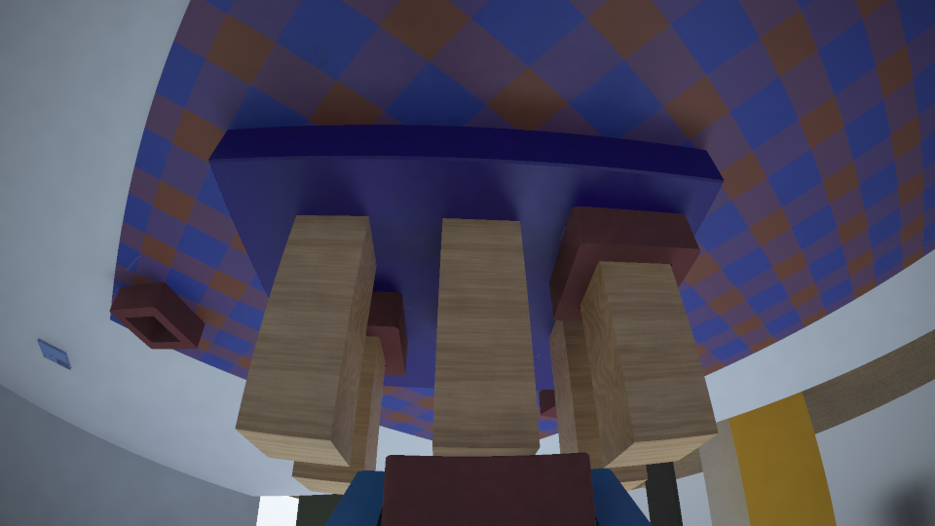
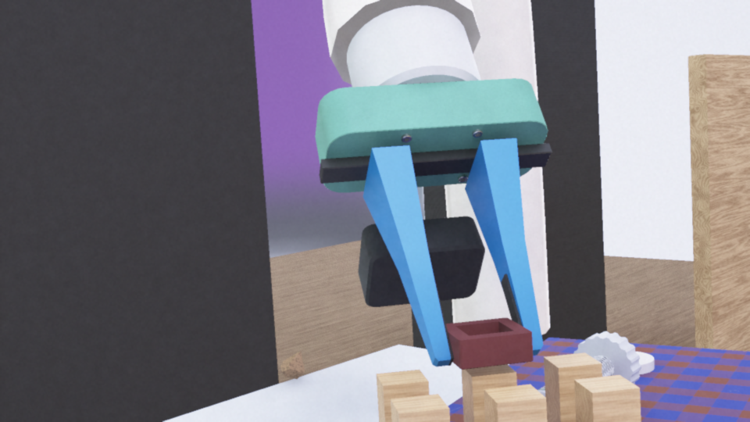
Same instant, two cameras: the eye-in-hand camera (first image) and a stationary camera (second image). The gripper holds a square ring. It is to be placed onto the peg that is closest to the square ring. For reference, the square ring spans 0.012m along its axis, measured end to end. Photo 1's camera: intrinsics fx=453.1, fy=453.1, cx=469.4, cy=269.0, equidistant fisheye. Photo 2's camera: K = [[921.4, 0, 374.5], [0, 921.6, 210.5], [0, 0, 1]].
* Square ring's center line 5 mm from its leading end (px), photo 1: [485, 504]
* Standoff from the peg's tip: 4.2 mm
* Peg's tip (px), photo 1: [482, 461]
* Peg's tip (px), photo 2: [488, 368]
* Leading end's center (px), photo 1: [485, 478]
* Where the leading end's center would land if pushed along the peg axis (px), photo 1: [485, 456]

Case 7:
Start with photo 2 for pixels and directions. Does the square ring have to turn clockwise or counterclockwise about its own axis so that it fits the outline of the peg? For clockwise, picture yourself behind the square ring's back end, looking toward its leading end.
Clockwise
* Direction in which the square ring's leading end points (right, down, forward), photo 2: [0.06, 0.99, 0.10]
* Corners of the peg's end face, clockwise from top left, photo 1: [432, 446], [540, 447], [523, 472], [434, 471]
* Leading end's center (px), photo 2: [485, 356]
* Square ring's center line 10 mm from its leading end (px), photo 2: [484, 333]
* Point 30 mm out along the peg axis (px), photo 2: [484, 297]

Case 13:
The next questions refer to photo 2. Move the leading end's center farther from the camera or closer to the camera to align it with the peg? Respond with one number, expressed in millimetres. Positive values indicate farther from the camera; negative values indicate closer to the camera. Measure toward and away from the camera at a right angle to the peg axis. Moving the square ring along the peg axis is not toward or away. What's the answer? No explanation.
-3.7

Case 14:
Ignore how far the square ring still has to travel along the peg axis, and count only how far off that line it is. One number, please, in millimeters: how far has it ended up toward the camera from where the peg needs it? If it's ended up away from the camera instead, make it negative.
-3.7 mm
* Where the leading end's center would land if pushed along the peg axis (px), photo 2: [486, 366]

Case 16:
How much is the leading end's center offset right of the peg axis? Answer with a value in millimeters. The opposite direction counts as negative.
-0.8

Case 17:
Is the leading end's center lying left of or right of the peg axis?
Left
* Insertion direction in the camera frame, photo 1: [0.00, -0.78, 0.63]
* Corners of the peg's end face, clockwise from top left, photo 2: [460, 365], [503, 360], [516, 372], [471, 376]

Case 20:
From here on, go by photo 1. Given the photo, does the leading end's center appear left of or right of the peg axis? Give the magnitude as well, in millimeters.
0.5 mm right
